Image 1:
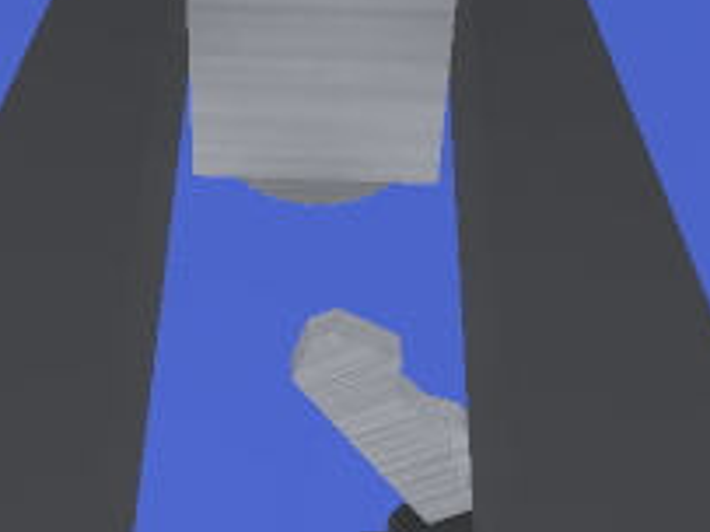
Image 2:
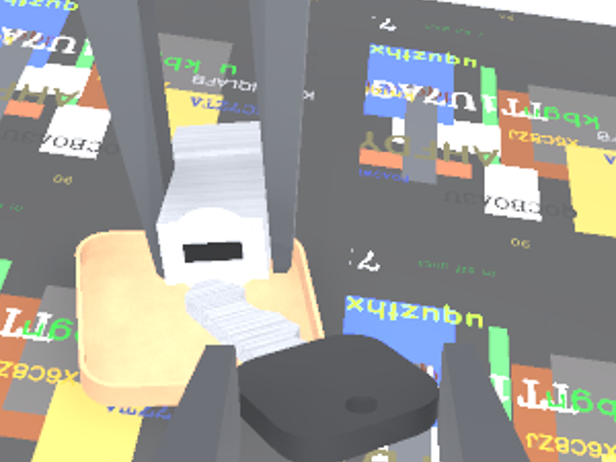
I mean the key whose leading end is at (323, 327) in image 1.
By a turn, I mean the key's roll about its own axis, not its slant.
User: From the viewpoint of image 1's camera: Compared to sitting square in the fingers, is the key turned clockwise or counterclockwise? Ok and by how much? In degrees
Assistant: Clockwise, 1 deg
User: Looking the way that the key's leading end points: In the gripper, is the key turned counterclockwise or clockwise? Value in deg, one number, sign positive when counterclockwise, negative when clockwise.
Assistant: 1
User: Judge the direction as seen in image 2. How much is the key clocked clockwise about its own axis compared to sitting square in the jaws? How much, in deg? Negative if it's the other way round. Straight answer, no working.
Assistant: -1
